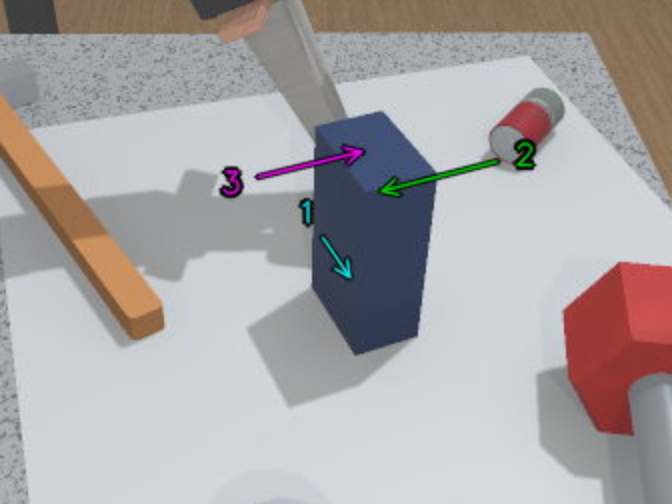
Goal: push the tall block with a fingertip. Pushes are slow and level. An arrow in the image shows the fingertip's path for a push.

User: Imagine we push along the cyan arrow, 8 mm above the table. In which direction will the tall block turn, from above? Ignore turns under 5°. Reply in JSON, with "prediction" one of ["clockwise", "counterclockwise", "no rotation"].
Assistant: {"prediction": "no rotation"}
